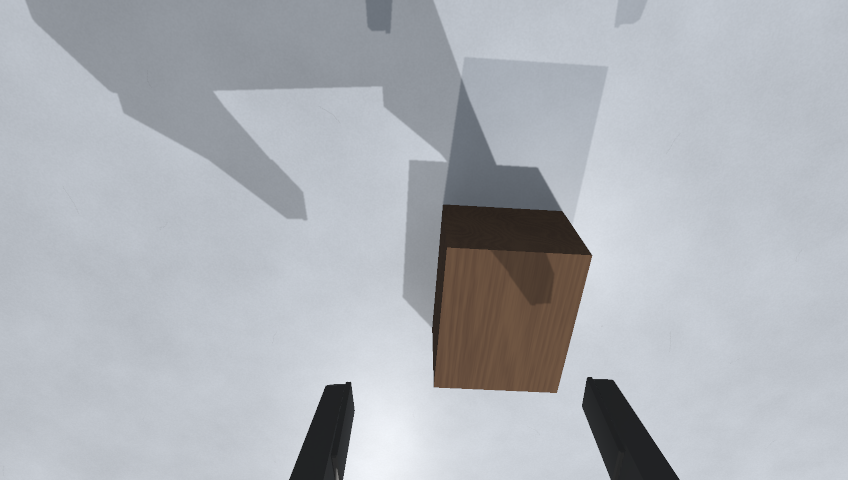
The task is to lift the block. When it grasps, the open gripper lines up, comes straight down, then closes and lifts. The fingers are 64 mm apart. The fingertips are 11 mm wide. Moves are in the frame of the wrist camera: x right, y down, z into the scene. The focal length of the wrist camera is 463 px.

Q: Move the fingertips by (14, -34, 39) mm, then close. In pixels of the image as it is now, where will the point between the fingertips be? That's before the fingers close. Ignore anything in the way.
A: (495, 262)

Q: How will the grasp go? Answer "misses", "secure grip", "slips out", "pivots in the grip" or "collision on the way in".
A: secure grip

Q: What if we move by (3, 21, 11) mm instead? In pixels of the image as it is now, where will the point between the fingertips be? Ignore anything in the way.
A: (475, 451)

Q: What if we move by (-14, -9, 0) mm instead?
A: (419, 362)

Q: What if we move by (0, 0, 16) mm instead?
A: (462, 376)

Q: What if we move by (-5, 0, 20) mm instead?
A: (448, 372)

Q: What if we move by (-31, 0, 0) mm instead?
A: (356, 393)

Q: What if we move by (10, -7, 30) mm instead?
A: (487, 343)

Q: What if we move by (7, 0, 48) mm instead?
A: (475, 352)
